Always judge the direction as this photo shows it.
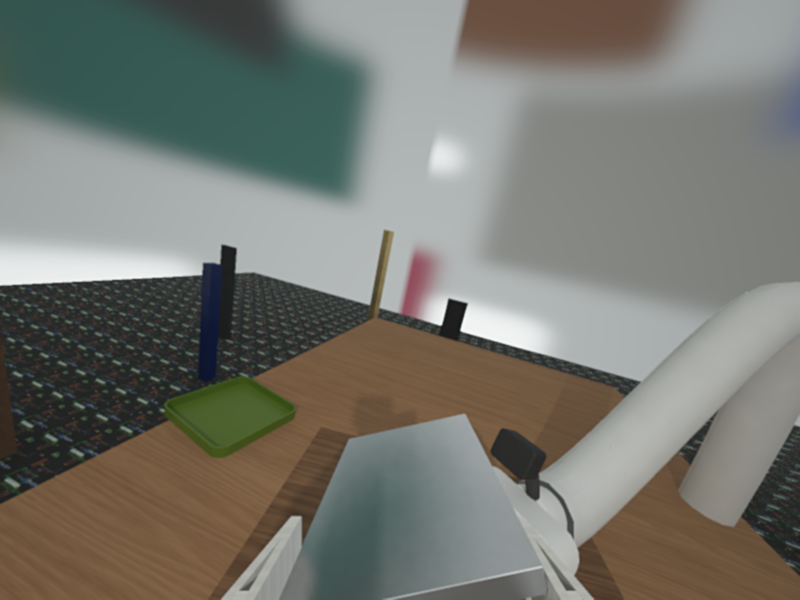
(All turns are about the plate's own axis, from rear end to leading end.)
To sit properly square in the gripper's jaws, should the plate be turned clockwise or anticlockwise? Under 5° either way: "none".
clockwise
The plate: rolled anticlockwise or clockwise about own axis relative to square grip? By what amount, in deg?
anticlockwise, 12.5°
